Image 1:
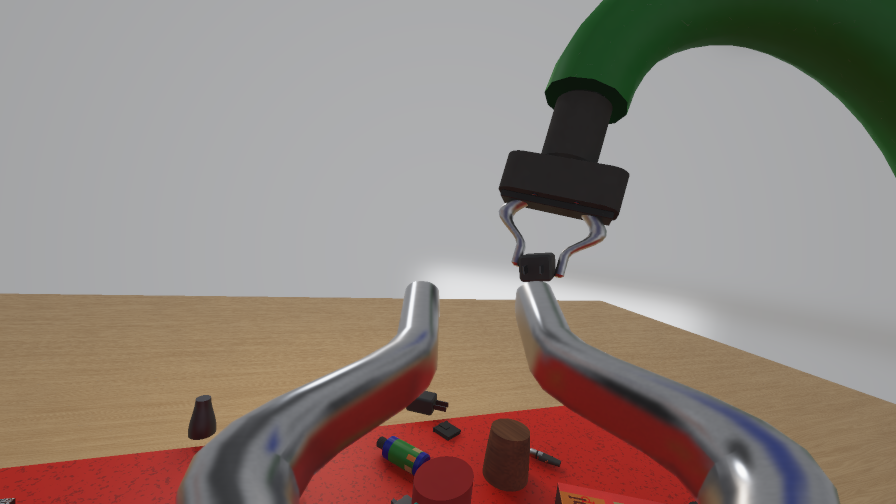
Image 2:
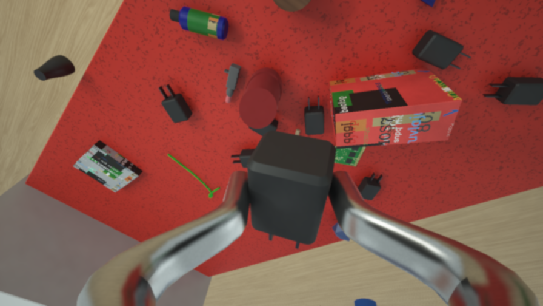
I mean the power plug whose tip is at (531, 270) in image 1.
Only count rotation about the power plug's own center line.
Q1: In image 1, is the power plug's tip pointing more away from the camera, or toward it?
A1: toward
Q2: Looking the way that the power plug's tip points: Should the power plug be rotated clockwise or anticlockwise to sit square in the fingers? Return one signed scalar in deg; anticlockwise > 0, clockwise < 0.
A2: 17.4
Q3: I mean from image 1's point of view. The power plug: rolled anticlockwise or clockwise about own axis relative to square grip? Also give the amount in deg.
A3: 17.4 degrees anticlockwise
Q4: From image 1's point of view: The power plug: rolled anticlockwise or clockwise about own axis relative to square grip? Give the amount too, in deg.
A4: 17.4 degrees anticlockwise
